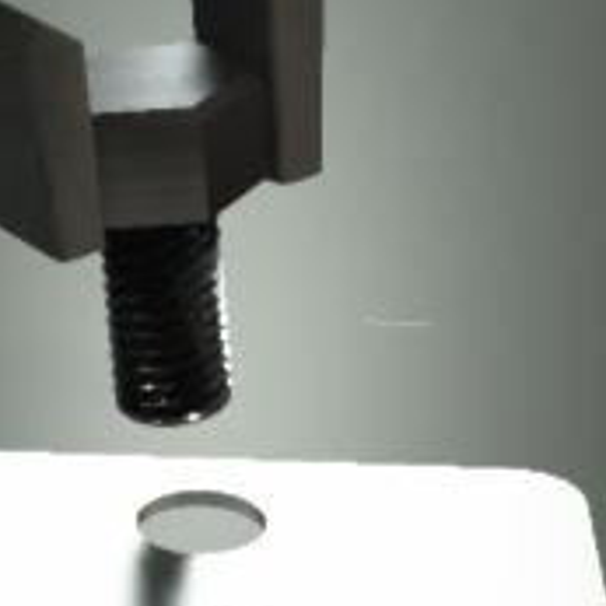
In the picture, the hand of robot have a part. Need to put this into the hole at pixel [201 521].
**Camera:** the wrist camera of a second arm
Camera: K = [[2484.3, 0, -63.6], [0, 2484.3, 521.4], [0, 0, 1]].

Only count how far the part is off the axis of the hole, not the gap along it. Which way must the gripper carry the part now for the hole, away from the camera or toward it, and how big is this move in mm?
Toward the camera, 14.5 mm.

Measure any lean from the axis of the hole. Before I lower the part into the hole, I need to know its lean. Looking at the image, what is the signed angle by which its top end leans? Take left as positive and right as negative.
5°

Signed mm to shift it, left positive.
-4.0 mm
